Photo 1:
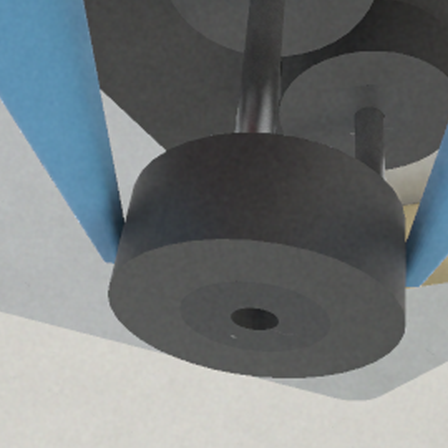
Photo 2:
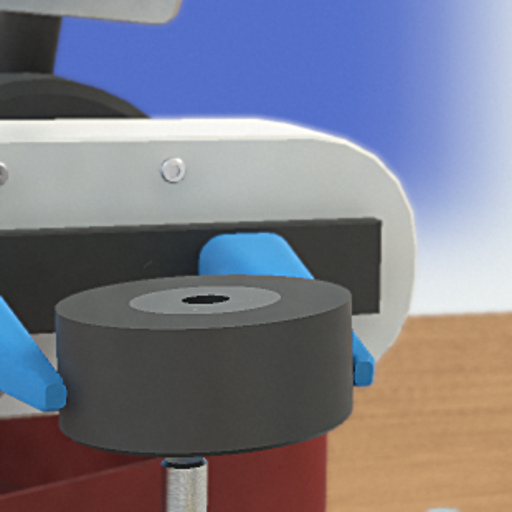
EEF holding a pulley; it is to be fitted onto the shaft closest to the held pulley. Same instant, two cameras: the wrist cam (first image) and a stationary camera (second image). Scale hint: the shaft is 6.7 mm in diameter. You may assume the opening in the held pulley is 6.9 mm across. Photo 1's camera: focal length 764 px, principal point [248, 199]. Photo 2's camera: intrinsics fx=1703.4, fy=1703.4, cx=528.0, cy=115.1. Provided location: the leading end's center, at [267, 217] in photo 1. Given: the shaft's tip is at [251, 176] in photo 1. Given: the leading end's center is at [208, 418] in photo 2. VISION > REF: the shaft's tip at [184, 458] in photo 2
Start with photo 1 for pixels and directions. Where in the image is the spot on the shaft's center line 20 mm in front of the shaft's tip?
[240, 288]

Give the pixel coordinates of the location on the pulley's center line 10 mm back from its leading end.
[260, 273]

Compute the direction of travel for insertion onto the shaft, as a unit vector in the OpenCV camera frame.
[0.08, -0.82, 0.57]

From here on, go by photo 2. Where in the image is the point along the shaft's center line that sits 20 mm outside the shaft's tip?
[186, 323]

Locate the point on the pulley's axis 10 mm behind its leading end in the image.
[206, 351]

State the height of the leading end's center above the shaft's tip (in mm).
6.2

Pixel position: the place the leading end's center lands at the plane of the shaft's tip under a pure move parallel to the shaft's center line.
[208, 460]

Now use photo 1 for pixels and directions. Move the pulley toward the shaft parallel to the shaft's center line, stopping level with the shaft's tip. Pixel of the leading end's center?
[269, 185]

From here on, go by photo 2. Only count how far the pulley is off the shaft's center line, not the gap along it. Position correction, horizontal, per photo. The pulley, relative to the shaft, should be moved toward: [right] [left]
Left

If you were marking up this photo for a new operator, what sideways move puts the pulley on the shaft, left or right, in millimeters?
Left, 3.4 mm

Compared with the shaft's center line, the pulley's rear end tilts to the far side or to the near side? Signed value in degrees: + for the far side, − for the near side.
-0.3

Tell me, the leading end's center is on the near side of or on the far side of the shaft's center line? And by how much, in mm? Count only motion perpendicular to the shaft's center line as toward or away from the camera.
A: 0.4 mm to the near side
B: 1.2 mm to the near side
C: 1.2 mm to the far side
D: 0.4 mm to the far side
B

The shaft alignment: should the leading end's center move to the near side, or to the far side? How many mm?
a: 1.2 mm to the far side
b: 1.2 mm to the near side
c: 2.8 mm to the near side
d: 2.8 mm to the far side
a

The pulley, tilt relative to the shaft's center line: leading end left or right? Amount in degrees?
2.1° right

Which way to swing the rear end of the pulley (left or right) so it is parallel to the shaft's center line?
right

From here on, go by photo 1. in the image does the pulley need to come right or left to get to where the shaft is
left
